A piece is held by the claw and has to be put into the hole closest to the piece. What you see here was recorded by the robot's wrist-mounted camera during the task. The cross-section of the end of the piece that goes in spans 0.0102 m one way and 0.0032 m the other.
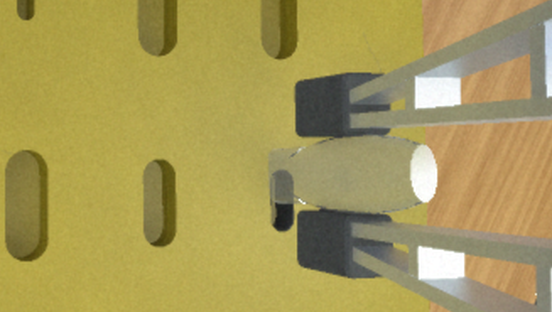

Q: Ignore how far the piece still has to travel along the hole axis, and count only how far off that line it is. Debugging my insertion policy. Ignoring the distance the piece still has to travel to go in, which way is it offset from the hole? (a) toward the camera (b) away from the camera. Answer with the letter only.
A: a
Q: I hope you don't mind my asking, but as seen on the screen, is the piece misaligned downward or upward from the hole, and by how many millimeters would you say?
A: Upward, 4.7 mm
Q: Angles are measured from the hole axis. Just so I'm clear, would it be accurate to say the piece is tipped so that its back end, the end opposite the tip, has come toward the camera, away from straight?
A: Yes
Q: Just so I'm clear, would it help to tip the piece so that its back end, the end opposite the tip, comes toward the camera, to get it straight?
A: No
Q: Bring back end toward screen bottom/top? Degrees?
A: Toward screen bottom, 2°
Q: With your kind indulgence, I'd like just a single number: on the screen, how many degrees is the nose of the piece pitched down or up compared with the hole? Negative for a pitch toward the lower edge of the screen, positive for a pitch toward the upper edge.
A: -2°
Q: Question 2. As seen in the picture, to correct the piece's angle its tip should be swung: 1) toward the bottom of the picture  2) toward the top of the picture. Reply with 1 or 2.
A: 2
